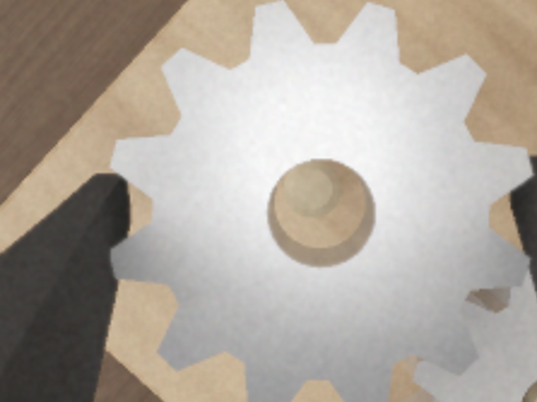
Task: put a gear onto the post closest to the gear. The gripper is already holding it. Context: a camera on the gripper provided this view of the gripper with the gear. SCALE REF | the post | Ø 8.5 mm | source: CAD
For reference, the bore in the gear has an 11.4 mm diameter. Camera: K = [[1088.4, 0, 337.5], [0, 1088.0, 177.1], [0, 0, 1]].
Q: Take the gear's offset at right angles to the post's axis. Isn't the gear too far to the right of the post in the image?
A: Yes
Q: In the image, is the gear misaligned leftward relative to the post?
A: No
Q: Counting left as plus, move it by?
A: 1.0 mm
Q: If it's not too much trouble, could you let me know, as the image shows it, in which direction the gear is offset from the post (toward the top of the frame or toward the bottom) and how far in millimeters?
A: Toward the bottom of the frame, 1.0 mm
